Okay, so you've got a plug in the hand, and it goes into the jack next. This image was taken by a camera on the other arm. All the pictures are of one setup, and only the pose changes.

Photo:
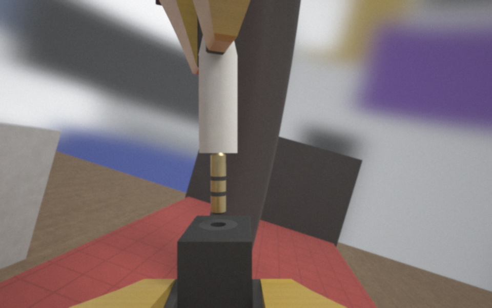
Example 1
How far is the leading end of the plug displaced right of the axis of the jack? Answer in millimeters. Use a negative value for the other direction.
0.0
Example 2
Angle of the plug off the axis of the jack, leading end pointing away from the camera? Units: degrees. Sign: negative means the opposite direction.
0
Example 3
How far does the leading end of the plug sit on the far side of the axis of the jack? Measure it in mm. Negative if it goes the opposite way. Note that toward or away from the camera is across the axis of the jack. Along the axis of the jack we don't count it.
0.0
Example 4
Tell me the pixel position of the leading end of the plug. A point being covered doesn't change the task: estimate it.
[218, 213]
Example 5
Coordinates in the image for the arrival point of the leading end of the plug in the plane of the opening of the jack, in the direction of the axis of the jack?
[218, 224]

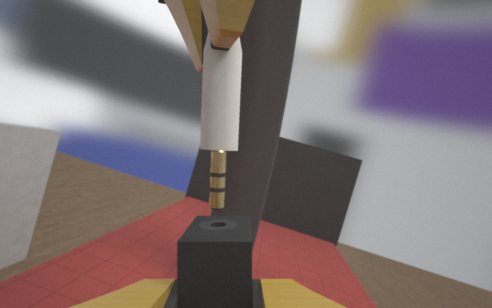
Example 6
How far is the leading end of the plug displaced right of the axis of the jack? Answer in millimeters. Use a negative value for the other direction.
-0.4
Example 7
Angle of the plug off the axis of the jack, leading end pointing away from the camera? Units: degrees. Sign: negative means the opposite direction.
+2
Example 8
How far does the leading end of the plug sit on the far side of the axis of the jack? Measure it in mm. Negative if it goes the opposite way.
+1.3
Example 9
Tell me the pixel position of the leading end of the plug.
[216, 208]
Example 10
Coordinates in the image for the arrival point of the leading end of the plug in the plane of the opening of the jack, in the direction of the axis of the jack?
[216, 223]

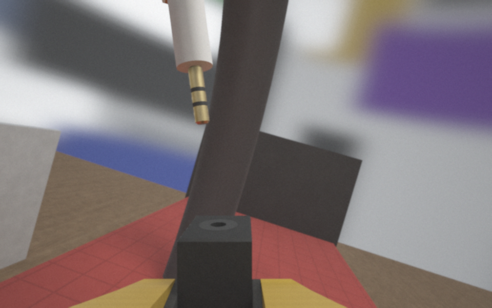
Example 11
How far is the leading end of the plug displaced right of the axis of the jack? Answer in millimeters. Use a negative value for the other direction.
-3.7
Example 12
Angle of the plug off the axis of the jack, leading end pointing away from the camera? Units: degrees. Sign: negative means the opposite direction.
-2
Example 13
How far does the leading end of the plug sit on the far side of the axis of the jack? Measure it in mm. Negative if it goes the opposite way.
+4.4
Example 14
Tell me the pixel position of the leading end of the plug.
[202, 123]
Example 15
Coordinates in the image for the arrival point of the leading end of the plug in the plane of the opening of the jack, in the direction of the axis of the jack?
[202, 220]

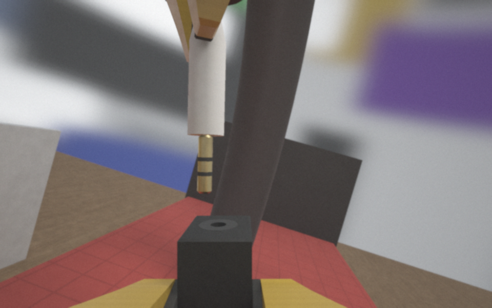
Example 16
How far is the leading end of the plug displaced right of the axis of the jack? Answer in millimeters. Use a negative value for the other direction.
-3.3
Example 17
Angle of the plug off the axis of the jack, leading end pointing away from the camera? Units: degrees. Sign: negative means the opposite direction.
0
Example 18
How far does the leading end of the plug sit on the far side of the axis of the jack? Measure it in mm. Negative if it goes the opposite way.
+3.6
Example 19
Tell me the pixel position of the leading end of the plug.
[204, 192]
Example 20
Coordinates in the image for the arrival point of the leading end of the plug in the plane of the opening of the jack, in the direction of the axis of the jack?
[204, 220]

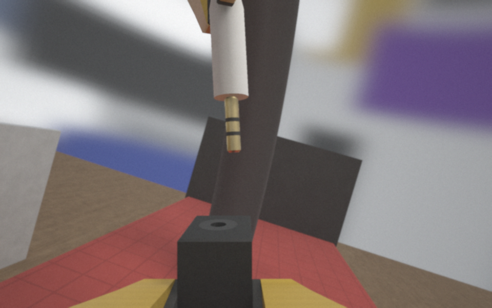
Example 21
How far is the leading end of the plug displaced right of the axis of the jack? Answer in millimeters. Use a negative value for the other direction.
+3.8
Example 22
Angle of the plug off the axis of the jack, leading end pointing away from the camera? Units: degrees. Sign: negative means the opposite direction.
-1
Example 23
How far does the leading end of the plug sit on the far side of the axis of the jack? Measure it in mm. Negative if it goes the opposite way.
+6.0
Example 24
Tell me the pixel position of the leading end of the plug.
[234, 152]
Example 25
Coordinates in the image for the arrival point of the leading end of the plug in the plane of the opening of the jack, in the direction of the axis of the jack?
[234, 217]

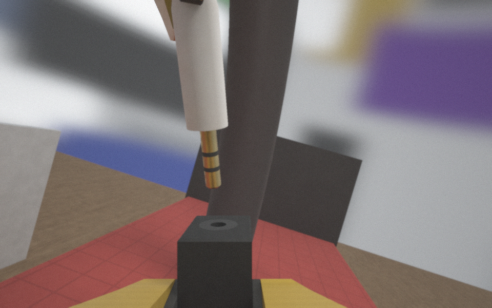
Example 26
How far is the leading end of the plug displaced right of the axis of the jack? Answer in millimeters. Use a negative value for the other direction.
-1.1
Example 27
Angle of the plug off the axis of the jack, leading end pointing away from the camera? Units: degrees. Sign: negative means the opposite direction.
+16
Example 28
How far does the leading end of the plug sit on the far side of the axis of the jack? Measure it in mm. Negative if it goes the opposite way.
-0.2
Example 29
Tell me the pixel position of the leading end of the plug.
[213, 186]
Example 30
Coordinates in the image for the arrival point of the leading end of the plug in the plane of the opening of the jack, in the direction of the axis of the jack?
[213, 225]
